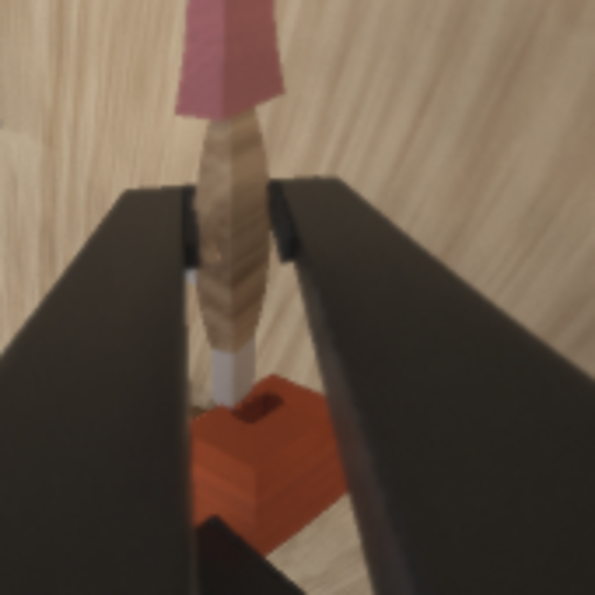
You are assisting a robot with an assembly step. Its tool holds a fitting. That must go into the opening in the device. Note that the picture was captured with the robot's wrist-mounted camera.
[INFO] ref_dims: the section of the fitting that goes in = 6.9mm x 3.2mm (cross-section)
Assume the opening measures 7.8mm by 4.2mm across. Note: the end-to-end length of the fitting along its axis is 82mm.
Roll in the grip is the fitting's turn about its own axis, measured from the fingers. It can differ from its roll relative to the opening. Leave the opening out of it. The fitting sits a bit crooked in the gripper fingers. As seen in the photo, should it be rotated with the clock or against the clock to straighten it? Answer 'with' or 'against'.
against
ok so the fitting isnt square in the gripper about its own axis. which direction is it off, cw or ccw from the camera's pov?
cw
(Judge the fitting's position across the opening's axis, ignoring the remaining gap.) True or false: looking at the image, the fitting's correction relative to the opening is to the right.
True
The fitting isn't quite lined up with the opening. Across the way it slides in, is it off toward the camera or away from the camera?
away
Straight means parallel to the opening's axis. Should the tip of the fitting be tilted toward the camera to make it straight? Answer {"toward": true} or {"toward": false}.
{"toward": false}
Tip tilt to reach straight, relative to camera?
4° away from the camera.
